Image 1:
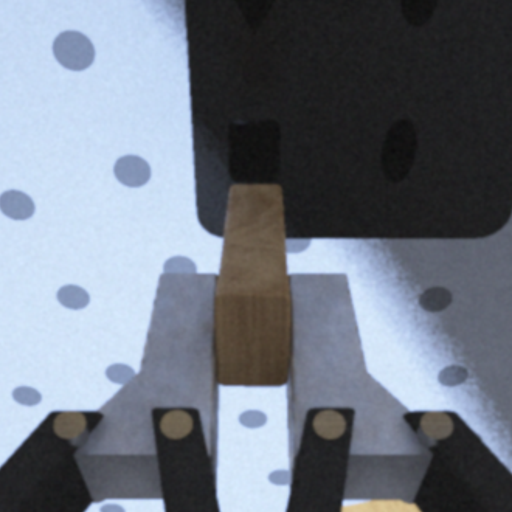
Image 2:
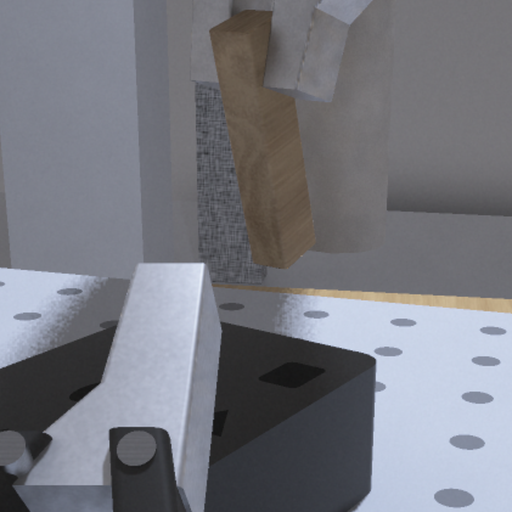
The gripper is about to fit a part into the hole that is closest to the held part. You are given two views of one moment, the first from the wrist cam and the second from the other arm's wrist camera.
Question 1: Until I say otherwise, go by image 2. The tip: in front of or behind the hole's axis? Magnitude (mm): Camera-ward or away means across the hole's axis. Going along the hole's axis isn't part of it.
3 mm in front
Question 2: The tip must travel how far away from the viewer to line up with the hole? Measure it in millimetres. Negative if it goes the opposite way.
3
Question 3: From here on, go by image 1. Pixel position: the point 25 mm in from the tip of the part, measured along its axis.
x=254, y=258
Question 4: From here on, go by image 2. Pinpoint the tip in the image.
x=284, y=252
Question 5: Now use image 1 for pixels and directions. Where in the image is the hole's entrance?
x=254, y=151
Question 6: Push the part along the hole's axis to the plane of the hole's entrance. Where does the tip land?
x=255, y=137
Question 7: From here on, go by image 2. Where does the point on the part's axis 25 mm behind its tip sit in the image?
x=270, y=166
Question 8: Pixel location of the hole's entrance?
x=292, y=374
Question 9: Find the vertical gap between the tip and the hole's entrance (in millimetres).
36
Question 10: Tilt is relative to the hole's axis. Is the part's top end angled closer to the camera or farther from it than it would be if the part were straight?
It's angled closer to the camera.
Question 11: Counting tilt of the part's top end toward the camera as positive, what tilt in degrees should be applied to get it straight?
-15.0°
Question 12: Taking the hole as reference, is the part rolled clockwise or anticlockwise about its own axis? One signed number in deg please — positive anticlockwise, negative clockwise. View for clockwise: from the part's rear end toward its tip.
0.0
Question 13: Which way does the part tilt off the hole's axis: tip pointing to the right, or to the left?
right
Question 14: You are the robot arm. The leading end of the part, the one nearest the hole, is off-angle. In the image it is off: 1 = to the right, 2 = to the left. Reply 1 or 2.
1
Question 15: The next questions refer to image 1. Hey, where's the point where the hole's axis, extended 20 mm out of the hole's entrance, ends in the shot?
x=254, y=195
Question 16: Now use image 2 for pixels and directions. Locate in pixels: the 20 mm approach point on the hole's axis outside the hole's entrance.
x=293, y=306
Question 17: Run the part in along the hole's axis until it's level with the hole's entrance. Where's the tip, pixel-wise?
x=283, y=378
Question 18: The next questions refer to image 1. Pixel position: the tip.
x=255, y=219
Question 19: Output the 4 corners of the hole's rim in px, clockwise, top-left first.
x=227, y=119, x=281, y=119, x=279, y=182, x=229, y=182
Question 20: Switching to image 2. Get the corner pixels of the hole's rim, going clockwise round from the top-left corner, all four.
x=254, y=379, x=289, y=360, x=328, y=369, x=295, y=389
